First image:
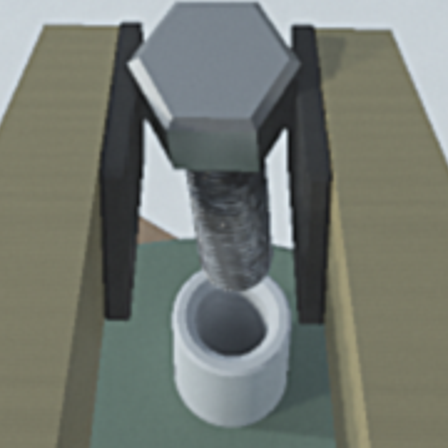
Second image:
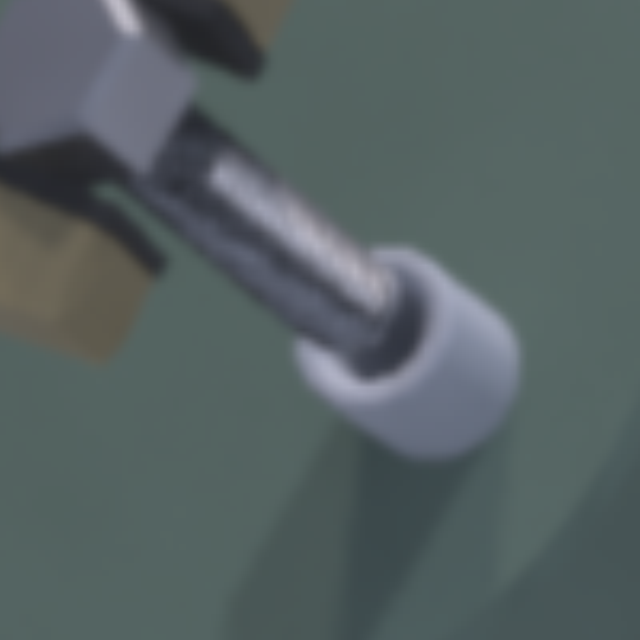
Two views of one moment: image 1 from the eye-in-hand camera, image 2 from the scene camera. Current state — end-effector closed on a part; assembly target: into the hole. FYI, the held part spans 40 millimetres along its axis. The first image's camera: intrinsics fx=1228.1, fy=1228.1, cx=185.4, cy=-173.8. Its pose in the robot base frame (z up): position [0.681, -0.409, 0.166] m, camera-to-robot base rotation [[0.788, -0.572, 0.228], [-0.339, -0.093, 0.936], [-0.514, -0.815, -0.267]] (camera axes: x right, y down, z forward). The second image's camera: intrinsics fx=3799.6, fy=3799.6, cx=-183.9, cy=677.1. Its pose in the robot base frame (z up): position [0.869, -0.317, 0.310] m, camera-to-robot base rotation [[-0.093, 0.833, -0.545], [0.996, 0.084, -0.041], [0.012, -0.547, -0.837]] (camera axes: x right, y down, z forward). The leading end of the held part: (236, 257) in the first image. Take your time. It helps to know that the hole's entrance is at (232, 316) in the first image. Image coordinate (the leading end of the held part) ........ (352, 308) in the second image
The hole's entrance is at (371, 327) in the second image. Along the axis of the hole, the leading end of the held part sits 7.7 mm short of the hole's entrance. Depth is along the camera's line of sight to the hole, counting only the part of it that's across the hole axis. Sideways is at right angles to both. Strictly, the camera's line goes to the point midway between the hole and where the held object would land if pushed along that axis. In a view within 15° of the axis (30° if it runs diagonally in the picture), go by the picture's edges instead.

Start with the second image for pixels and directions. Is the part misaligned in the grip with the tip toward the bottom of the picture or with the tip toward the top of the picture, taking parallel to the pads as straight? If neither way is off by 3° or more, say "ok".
down
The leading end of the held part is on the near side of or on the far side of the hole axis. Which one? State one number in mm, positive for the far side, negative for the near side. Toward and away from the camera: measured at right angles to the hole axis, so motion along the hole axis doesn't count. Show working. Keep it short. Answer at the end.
The second image: tip at (352, 308), hole at (371, 327)
The first image: tip at (236, 257), hole at (232, 316)
Let g be the gap along the axis, d the offset away from the second image's camera, and s the offset downward in the second image
s ≈ -0.2 mm
In the second image it looks 2.0 mm out along the axis: 0.55 g + 0.84 d = 2.0
In the first image it looks 5.9 mm out along the axis: 0.46 g - 0.87 d - 0.17 s = 5.9
Solving: g = 7.7 mm, d = -2.7 mm
Final answer: -2.7
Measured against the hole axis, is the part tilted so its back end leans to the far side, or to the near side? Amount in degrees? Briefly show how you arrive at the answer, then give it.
Tip at (352, 308)
30 mm back along its center line: (130, 124)
If it were straight, that would be at (156, 163)
The difference has a component of 46.5 px to the far side
At about 11.66 px/mm, that's 46.5 / 11.66 = 4.0 mm
Its back end leans asin(4.0 / 30) = 8° that way, so its tip points to the near side
Final answer: 8° to the far side
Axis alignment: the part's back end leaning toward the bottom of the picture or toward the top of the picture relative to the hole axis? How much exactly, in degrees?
2° up
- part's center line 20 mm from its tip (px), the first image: (226, 171)
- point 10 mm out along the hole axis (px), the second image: (312, 283)
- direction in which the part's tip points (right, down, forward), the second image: [0.61, 0.35, 0.71]
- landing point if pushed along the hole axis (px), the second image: (397, 342)
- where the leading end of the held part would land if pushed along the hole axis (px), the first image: (235, 293)
